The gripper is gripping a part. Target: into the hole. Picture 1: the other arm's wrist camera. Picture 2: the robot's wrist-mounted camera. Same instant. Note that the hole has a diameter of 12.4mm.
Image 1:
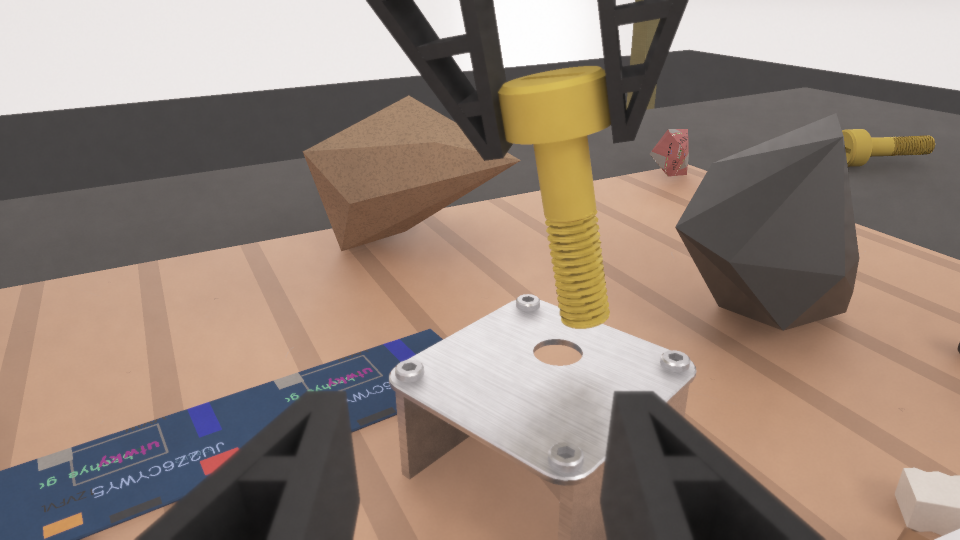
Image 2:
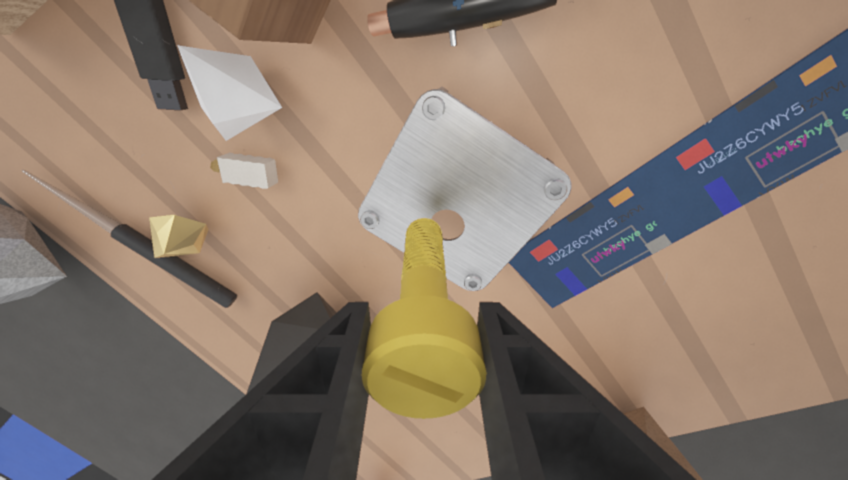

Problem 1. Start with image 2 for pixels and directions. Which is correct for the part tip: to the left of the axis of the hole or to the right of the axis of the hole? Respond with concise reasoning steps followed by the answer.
Tip at (423, 233), hole at (447, 225)
Gap along the axis ≈ 11.7 mm
Pushed straight in, it lands at (429, 218)
Its miss has a component of 18.8 px to the left
Scale that way ≈ 2.82 px/mm
Offset = 18.8 / 2.82 = 6.7 mm
Answer: left
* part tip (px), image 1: (585, 318)
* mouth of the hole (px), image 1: (557, 351)
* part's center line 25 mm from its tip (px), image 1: (571, 219)
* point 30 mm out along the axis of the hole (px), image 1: (562, 241)
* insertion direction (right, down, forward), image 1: [0.01, 0.90, 0.43]
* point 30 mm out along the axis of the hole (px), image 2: (434, 272)
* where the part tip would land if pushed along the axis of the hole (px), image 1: (582, 359)
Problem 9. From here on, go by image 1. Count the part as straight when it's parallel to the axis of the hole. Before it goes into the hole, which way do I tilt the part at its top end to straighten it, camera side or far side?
Camera side
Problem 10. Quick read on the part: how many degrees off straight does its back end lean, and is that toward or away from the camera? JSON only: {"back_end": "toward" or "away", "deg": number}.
{"back_end": "away", "deg": 2}
